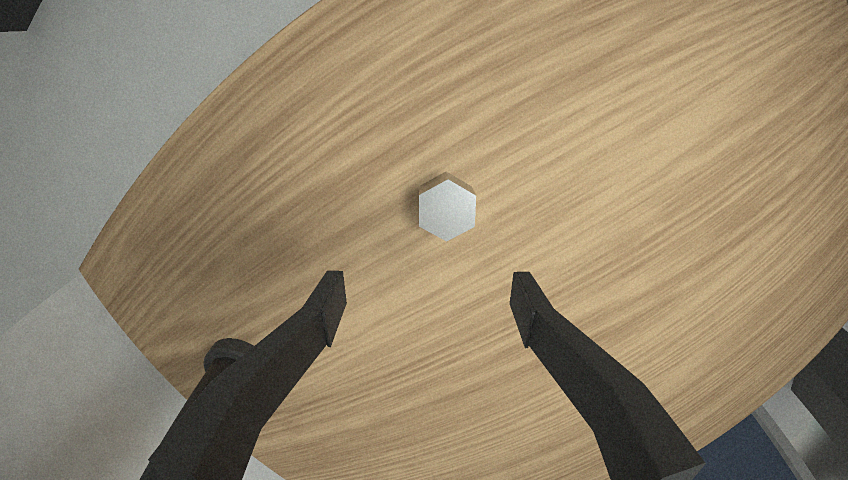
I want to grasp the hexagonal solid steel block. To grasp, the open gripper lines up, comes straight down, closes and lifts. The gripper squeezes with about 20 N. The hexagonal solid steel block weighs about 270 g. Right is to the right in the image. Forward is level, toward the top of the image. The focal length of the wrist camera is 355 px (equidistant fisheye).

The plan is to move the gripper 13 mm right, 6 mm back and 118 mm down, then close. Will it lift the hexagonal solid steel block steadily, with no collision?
Yes

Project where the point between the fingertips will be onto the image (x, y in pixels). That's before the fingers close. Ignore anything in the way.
[446, 213]

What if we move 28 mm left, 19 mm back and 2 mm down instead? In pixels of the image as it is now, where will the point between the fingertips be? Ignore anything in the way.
[366, 322]

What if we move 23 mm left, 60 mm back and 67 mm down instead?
[393, 314]

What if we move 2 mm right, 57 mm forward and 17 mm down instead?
[433, 146]

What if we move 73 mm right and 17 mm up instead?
[606, 306]

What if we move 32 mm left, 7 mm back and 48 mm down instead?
[370, 255]

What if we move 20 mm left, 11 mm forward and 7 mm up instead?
[376, 272]

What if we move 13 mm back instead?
[428, 314]

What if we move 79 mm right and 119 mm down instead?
[533, 206]
